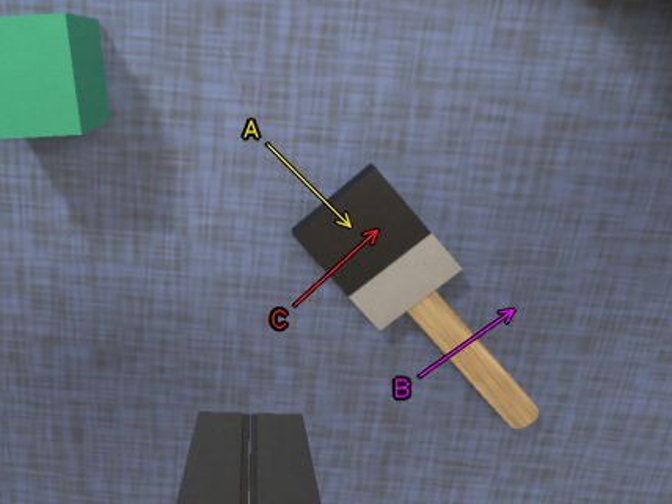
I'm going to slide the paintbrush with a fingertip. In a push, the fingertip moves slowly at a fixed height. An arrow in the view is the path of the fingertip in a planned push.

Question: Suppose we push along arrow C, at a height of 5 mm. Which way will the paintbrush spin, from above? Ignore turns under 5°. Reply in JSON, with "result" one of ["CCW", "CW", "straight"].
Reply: {"result": "CW"}
